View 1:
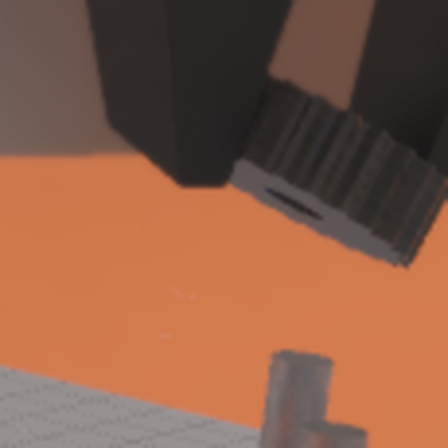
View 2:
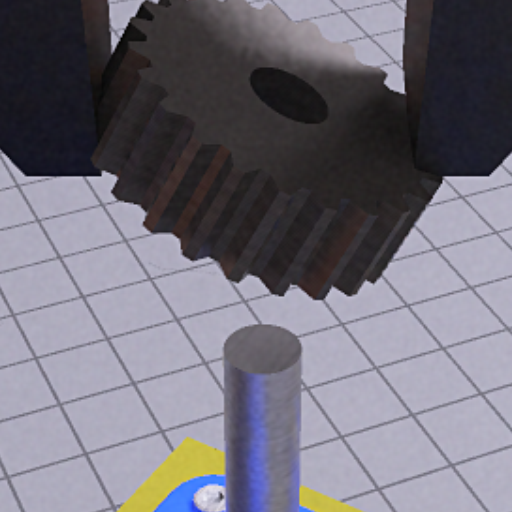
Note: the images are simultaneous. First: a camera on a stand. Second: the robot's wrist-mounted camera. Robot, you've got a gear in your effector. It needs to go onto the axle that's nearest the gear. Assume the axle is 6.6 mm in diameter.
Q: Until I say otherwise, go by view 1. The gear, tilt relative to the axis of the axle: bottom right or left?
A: Left
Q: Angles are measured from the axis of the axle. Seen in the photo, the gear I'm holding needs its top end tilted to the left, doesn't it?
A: Yes
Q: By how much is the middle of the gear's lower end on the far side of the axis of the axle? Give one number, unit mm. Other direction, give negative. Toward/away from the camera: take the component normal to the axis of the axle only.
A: +1.1
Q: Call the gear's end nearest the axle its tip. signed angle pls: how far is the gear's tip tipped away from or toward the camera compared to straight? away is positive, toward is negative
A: -16.2°
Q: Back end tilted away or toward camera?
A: away
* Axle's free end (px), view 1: [302, 357]
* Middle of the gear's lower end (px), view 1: [293, 203]
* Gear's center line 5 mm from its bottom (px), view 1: [316, 159]
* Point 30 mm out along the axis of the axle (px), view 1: [343, 61]
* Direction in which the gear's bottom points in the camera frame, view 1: [-0.47, 0.88, 0.11]
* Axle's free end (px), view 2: [262, 348]
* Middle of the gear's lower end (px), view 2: [240, 178]
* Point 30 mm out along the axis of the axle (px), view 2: [263, 36]
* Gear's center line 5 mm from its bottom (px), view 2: [267, 131]
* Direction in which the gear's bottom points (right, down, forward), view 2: [-0.44, 0.77, 0.47]
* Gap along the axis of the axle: 15.3 mm
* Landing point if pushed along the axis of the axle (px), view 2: [241, 327]
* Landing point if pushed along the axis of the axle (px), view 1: [273, 351]
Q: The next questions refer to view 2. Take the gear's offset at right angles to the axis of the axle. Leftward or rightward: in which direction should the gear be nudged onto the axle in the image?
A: Rightward
